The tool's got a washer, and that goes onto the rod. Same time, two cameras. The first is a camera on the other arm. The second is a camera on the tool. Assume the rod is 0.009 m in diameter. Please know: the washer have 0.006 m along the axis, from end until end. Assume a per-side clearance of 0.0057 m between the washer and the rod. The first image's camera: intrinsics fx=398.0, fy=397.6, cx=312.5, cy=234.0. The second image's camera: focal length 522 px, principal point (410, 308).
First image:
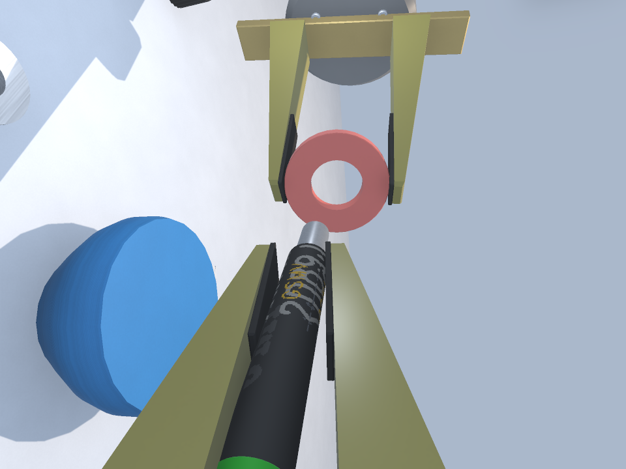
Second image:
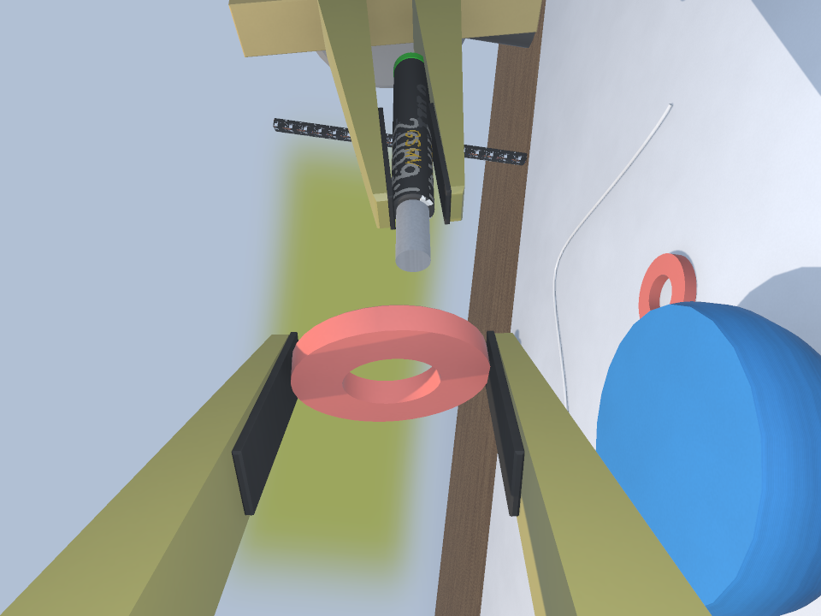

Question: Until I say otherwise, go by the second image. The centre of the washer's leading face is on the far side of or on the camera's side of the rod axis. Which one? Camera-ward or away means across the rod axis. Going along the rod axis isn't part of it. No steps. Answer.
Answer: camera's side
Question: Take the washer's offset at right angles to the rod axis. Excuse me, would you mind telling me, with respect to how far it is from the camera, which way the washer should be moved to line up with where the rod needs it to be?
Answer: Farther from the camera
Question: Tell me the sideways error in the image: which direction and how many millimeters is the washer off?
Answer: Left, 5 mm
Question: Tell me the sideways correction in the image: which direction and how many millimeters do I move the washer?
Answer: Right, 5 mm
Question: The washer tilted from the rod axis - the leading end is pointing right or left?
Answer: left
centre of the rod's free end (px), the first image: (315, 233)
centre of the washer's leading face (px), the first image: (336, 185)
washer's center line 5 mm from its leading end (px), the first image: (336, 181)
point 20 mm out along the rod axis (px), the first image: (321, 209)
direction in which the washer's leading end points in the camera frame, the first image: [-0.05, 0.46, -0.89]
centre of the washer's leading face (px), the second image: (390, 359)
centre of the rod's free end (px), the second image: (413, 261)
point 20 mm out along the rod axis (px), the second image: (413, 328)
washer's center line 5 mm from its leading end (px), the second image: (391, 380)
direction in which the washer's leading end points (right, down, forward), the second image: [-0.08, -0.82, 0.56]
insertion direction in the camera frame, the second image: [0.00, -0.83, 0.56]
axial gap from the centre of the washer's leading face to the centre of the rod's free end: 31 mm
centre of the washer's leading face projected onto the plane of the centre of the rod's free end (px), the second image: (392, 248)
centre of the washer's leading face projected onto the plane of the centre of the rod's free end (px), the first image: (330, 219)
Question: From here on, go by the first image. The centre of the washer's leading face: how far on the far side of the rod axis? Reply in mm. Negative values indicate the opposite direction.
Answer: -6
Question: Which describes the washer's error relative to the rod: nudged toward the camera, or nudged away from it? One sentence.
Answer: It's nudged toward the camera.
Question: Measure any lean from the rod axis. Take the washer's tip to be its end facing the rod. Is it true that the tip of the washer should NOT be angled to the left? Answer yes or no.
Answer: no
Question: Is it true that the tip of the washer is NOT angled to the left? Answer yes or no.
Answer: yes
